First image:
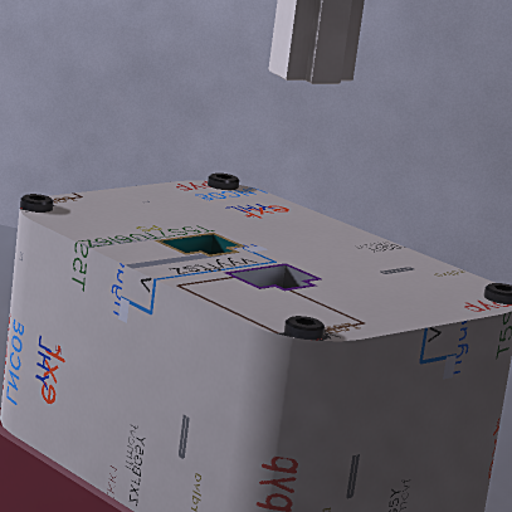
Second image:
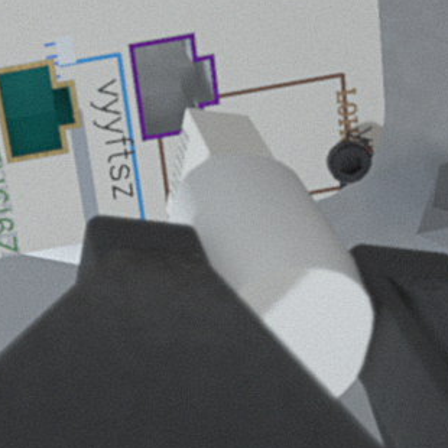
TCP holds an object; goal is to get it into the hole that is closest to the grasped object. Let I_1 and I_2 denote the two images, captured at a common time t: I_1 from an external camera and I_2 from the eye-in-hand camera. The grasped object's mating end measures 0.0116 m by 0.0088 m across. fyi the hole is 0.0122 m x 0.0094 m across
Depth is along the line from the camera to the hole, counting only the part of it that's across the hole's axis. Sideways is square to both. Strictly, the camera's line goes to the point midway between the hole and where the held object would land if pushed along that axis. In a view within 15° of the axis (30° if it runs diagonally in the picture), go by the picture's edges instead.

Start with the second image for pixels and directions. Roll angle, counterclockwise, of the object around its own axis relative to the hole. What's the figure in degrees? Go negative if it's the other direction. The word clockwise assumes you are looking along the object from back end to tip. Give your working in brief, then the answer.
Across its tip, its midline runs from (165, 157) to (246, 166)
Matched to the hole, that would run from (165, 169) to (247, 154)
So it's rolled about 18° clockwise
=> -18
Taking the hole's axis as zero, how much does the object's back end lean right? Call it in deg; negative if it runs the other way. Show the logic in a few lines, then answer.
Tip at (206, 161)
30 mm back along its center line: (272, 295)
If it were straight, that would be at (272, 295)
The difference has a component of 0.0 px left
At about 11.99 px/mm, that's 0.0 / 11.99 = 0.0 mm
Its back end leans asin(0.0 / 30) = 0° that way
=> 0
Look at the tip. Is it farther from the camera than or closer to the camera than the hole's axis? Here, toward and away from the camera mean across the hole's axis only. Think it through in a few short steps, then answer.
The second image: tip at (206, 161), hole at (167, 87)
The first image: tip at (310, 76), hole at (273, 276)
Let g be the gap along the axis, d the offset away from the second image's camera, and s the offset to the right in the second image
s ≈ 0.2 mm
In the second image it looks 8.8 mm out along the axis: 0.36 g + 0.93 d = 8.8
In the first image it looks 32.3 mm out along the axis: 0.96 g - 0.26 d - 0.14 s = 32.3
Solving: g = 32.8 mm, d = -3.2 mm
=> closer
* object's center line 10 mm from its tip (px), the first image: (318, 14)
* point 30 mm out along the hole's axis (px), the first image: (297, 96)
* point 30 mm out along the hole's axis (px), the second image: (211, 175)
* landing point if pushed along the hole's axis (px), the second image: (159, 67)
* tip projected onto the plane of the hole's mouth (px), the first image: (283, 272)
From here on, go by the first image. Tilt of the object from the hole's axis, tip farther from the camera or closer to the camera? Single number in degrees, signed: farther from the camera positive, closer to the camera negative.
0
